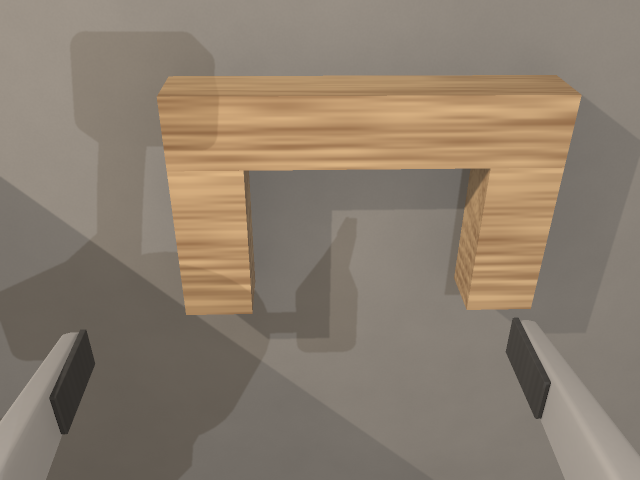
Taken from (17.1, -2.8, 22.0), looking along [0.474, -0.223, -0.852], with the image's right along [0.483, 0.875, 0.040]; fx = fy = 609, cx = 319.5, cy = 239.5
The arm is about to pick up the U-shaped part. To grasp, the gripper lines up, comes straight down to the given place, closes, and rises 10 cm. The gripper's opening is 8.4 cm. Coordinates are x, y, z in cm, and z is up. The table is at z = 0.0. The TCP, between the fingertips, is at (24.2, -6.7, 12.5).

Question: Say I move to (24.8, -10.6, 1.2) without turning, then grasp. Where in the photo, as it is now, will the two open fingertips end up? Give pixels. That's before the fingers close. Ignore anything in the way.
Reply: (102, 194) and (326, 189)

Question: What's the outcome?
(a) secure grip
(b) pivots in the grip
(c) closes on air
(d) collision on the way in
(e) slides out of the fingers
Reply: a
